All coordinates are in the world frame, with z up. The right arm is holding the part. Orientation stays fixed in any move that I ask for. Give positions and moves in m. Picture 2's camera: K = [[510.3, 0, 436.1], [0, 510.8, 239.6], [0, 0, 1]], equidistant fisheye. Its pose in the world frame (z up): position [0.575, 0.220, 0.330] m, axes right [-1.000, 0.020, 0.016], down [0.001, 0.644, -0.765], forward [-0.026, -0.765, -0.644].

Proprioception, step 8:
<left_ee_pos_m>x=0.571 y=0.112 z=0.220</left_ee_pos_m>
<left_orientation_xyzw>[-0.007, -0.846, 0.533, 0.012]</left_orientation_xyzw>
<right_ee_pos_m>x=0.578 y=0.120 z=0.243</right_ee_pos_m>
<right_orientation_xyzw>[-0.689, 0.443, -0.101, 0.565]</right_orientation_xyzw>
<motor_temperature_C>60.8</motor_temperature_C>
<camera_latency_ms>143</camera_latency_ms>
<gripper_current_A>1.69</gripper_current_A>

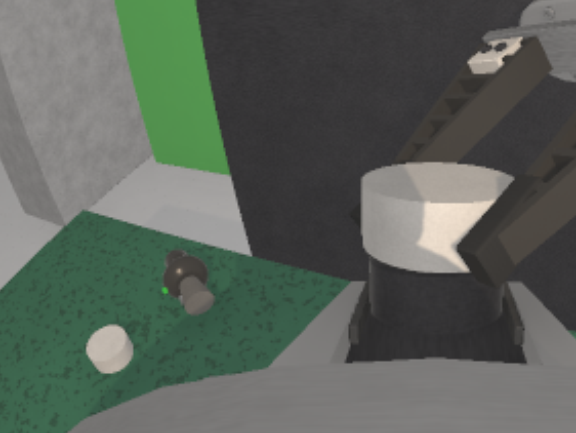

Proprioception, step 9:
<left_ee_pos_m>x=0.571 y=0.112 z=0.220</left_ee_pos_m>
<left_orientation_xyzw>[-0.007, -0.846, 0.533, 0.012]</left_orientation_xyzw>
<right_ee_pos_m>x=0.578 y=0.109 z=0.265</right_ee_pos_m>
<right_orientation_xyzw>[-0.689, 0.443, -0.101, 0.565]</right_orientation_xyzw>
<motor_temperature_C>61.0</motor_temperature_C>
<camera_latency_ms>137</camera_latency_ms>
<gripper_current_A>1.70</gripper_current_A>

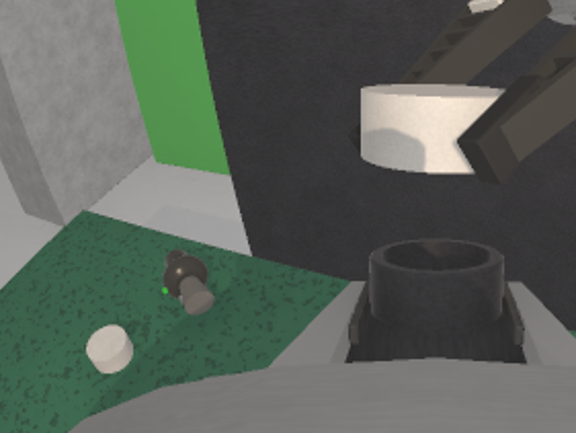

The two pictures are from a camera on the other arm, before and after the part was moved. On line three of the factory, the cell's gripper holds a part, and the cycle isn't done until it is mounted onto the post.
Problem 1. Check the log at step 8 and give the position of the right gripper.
x=0.578 y=0.120 z=0.243
